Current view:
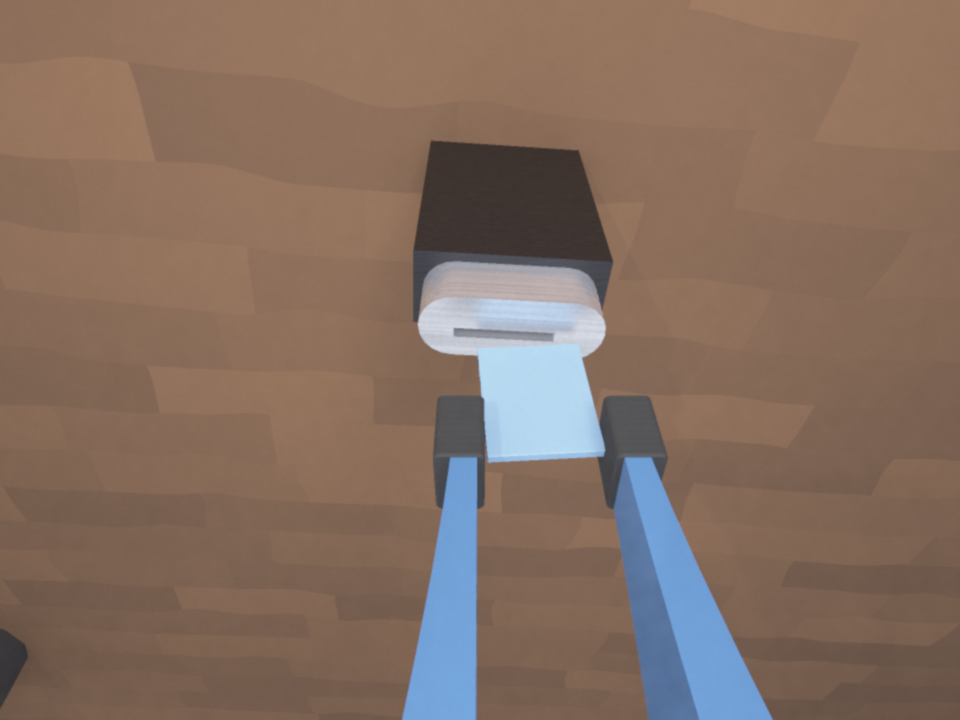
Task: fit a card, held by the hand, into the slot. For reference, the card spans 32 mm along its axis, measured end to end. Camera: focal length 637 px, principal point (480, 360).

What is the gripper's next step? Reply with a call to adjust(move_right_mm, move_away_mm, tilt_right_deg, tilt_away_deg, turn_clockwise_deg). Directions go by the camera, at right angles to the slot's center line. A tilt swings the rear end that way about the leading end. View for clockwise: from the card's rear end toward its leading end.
adjust(-5.5, -1.4, -3, -5, 4)

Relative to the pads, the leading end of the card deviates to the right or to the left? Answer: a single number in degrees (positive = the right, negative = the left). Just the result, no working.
-4
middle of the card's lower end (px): (527, 348)
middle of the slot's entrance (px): (503, 334)
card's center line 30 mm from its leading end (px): (545, 448)
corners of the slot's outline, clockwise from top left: (453, 327), (554, 333), (553, 341), (453, 336)
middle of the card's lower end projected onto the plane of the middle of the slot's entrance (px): (526, 337)
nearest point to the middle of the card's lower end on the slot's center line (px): (504, 345)
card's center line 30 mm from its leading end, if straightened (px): (536, 441)
